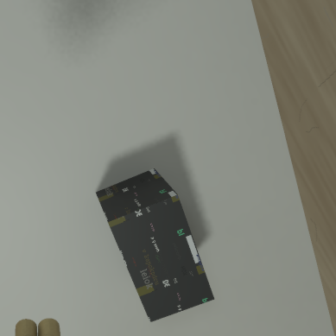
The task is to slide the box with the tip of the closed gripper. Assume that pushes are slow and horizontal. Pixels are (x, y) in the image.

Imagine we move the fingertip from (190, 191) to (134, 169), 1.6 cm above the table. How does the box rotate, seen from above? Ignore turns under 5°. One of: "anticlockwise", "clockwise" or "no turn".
anticlockwise
